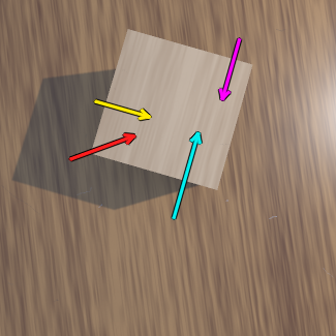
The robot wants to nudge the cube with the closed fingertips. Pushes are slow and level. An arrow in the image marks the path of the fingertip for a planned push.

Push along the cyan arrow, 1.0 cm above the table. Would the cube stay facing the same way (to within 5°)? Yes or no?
No

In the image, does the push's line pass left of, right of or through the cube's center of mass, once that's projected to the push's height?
Right of it

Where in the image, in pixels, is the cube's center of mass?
(172, 117)

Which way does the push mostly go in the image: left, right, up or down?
up

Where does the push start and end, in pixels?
From (173, 217) to (198, 133)
